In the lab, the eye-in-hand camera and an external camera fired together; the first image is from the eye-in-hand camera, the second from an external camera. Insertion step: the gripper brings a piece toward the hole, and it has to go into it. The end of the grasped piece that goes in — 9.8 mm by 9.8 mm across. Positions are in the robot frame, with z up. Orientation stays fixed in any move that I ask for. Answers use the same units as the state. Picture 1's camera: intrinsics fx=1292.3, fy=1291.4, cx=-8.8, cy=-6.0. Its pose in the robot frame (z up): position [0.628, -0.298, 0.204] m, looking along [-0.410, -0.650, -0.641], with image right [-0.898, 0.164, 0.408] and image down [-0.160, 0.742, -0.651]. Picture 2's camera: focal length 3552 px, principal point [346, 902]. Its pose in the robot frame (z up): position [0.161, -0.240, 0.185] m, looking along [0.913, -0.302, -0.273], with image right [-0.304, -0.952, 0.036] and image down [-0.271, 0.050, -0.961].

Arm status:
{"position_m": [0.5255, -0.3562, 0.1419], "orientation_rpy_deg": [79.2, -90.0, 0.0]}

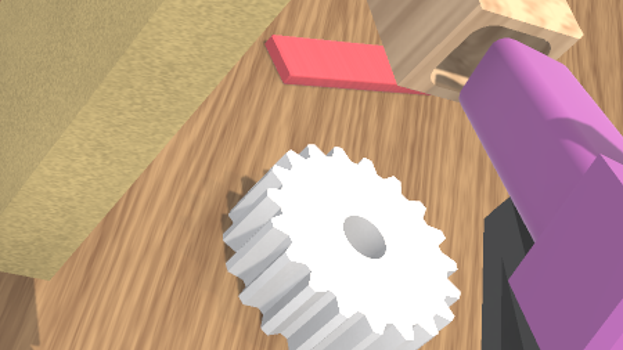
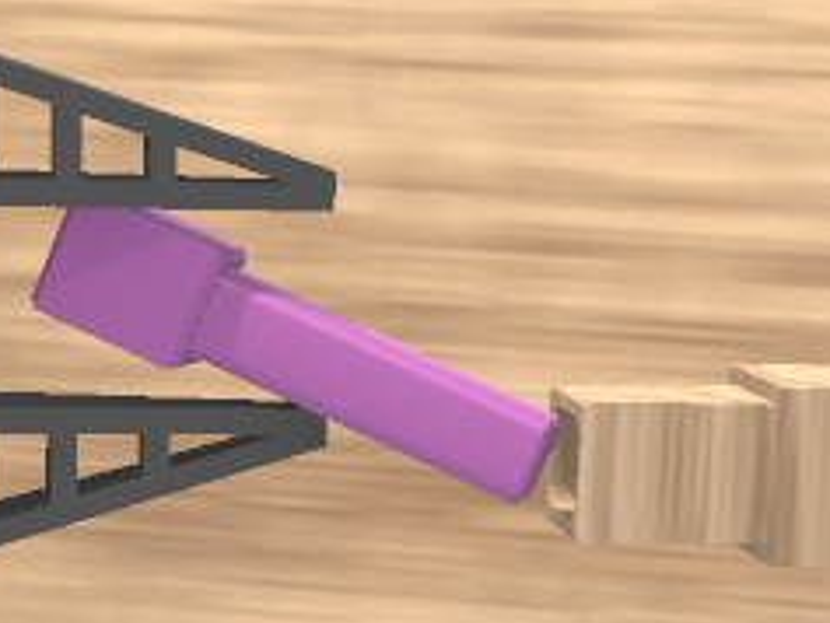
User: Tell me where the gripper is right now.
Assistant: [0.5255, -0.3562, 0.1419]
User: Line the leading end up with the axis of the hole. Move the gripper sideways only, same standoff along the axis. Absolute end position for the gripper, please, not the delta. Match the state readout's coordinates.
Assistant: [0.5274, -0.3564, 0.1417]
